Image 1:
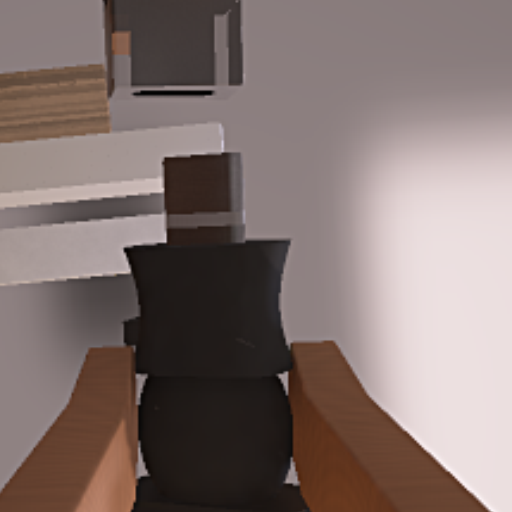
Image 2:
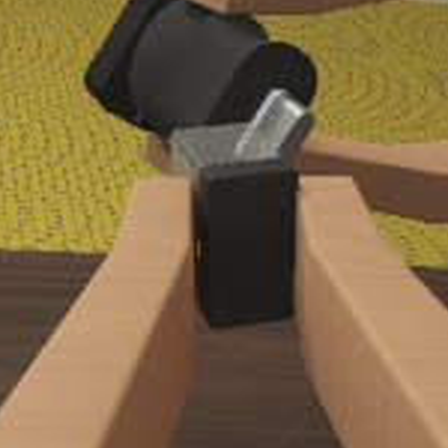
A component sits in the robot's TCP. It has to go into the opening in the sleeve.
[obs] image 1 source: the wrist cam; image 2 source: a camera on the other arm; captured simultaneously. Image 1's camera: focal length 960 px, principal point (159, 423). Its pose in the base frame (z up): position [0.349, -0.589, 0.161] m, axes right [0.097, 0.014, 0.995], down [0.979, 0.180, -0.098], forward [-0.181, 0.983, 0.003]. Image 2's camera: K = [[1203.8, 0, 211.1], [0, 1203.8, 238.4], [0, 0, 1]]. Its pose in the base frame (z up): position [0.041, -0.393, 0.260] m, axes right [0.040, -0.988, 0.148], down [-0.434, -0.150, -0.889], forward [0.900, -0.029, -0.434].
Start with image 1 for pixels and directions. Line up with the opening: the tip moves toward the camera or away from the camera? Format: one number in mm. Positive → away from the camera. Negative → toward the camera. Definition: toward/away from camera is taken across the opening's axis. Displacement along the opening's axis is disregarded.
+19.7

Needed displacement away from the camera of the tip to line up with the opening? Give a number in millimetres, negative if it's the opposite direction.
+19.7

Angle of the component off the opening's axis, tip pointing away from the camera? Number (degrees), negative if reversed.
-5

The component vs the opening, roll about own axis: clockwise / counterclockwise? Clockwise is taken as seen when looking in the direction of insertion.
counterclockwise

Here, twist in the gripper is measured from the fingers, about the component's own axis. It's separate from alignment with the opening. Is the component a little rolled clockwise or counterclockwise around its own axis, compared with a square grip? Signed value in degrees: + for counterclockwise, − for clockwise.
+24

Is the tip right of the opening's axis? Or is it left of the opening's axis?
right

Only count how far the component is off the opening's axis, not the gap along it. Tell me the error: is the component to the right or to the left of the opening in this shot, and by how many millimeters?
To the right, 5.3 millimeters
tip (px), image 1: (201, 155)
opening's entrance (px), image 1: (174, 93)
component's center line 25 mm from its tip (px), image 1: (207, 282)
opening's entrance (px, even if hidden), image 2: (212, 197)
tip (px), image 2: (289, 148)
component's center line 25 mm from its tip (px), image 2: (240, 106)
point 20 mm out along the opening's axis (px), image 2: (183, 158)
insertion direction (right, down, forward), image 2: [0.28, 0.41, -0.87]
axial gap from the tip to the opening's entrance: 15.8 mm
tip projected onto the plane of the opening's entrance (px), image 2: (317, 177)
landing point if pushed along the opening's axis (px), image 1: (199, 71)

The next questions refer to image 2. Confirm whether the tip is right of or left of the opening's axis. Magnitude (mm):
20.4 mm right

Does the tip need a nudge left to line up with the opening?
yes
